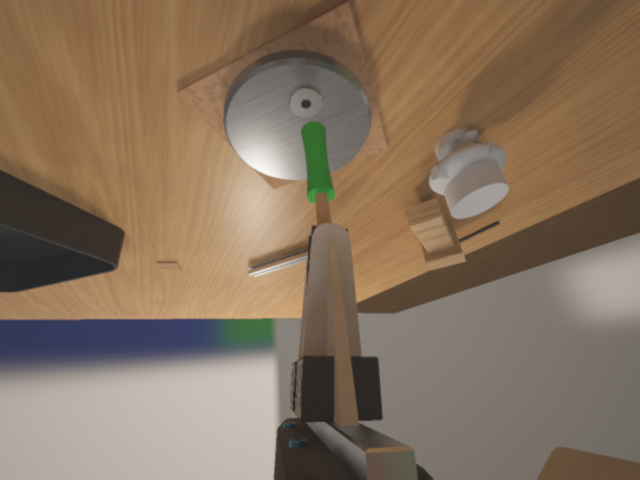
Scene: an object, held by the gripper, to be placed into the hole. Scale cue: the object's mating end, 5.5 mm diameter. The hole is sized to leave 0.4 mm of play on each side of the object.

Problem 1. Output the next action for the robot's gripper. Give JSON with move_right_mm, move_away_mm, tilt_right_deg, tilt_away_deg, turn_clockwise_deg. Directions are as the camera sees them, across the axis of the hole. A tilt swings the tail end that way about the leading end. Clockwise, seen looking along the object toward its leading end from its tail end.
{"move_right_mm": -2.4, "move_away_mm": 0.9, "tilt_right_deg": 0, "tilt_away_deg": 0, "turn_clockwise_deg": 0}
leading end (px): [312, 124]
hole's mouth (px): [306, 104]
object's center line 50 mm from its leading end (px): [321, 198]
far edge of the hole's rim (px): [306, 108]
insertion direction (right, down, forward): [-0.11, -0.90, 0.41]
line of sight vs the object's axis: 41°
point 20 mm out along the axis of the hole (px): [308, 128]
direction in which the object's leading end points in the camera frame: [-0.11, -0.90, 0.41]
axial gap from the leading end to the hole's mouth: 18.5 mm
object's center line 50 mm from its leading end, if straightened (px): [321, 198]
